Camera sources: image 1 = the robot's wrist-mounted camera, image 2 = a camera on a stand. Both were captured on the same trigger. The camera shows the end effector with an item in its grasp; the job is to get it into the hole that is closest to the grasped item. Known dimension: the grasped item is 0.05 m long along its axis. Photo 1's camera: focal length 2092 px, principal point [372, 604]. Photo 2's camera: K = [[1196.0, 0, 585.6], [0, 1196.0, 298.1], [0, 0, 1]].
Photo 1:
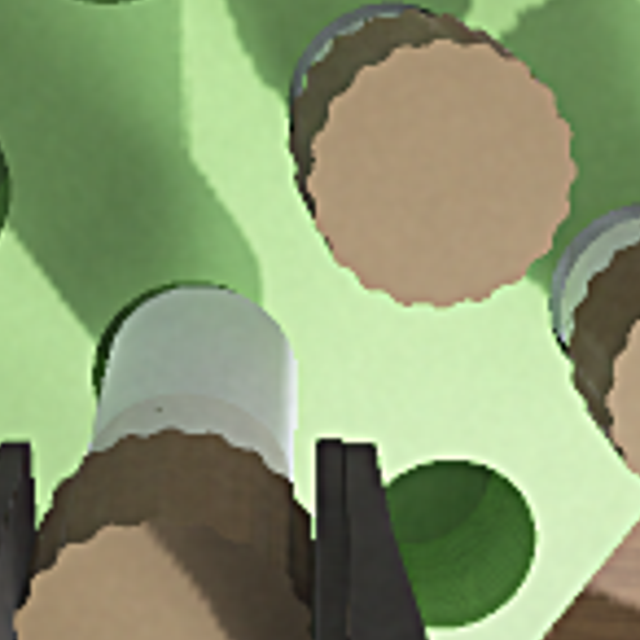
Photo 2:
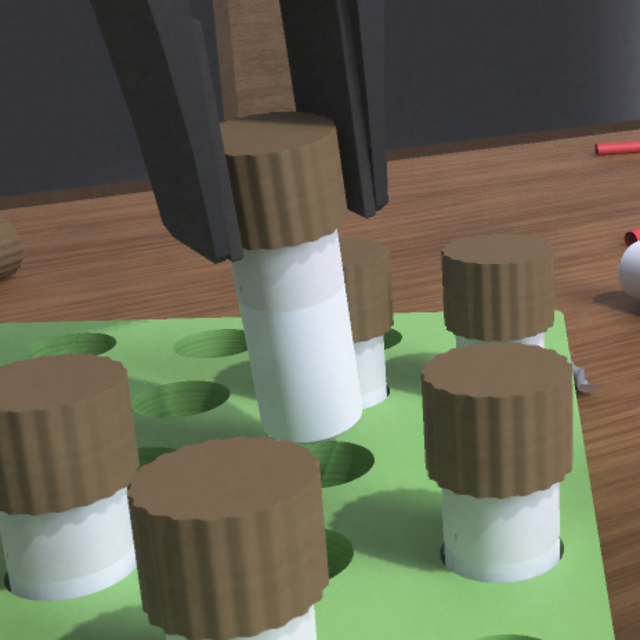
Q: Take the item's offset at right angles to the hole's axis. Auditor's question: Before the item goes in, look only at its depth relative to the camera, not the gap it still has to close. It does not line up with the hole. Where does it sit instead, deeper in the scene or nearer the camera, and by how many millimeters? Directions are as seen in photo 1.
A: Nearer the camera, 2.5 mm

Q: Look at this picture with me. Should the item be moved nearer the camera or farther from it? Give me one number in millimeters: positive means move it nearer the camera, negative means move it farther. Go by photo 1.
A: -2.5 mm

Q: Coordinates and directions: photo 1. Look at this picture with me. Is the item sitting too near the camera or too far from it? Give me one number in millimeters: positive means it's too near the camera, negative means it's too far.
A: +2.5 mm

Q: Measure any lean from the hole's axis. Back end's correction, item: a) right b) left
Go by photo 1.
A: a

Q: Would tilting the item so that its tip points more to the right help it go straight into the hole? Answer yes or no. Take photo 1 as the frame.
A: no

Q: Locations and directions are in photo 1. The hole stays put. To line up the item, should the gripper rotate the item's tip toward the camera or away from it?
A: Rotate the tip 3° away from the camera.

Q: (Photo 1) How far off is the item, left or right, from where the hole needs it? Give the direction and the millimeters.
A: 1.2 mm right

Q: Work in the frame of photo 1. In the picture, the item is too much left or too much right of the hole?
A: Too much right

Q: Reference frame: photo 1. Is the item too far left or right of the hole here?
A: right
